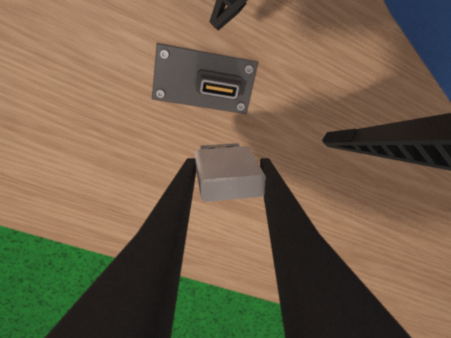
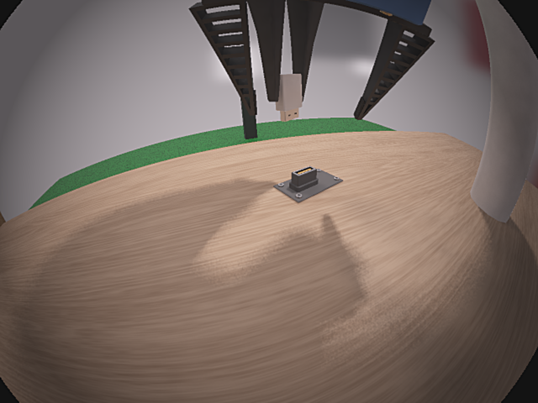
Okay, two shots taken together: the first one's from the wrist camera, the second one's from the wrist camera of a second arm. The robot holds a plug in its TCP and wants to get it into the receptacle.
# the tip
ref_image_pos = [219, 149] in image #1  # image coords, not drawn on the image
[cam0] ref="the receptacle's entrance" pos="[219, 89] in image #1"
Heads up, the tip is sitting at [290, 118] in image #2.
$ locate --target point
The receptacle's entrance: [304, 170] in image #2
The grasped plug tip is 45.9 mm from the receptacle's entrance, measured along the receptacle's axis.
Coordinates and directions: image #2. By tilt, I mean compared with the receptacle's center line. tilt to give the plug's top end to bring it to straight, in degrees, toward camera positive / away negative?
-5.2°

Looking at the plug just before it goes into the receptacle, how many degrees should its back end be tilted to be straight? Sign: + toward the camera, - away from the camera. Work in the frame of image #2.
-5.2°

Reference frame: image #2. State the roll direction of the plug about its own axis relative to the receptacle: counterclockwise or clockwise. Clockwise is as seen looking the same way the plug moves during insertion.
Counterclockwise

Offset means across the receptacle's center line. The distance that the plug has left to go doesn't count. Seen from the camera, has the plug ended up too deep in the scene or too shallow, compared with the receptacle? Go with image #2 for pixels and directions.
Too deep

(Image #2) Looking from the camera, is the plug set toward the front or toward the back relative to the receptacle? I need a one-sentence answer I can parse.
It is set toward the back.
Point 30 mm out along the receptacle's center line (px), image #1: [223, 104]
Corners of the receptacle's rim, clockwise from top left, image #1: [203, 81], [237, 87], [235, 97], [201, 91]
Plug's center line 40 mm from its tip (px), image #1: [233, 186]
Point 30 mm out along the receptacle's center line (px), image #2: [305, 139]
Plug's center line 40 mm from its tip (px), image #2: [287, 75]
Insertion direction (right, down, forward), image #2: [0.07, 0.83, 0.56]
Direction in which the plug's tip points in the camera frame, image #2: [0.10, 0.77, 0.63]
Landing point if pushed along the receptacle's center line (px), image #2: [290, 164]
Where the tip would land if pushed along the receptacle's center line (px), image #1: [215, 118]
